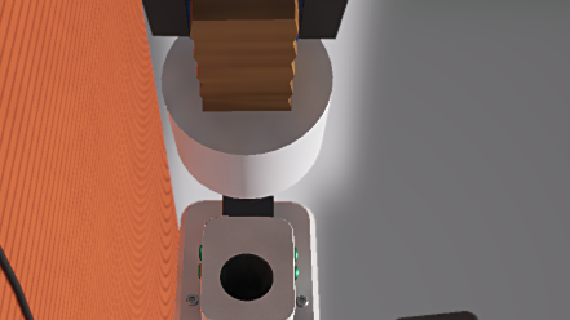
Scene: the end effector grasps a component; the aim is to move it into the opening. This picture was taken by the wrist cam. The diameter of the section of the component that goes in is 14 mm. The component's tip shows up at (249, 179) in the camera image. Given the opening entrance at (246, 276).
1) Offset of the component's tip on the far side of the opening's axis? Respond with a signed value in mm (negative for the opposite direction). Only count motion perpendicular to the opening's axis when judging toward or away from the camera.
19.4

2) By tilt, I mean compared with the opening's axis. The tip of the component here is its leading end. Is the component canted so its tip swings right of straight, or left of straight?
Right

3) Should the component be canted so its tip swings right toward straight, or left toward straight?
Left

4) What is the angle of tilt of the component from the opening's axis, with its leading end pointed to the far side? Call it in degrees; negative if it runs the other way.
9

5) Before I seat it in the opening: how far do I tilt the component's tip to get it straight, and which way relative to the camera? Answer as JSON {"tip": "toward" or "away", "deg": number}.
{"tip": "toward", "deg": 9}
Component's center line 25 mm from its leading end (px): (248, 120)
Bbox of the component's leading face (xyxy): [225, 157, 274, 202]
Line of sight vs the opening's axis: 29°
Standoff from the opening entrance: 18.5 mm
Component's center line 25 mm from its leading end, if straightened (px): (252, 105)
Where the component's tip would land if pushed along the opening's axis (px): (248, 220)
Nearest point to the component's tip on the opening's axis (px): (247, 241)
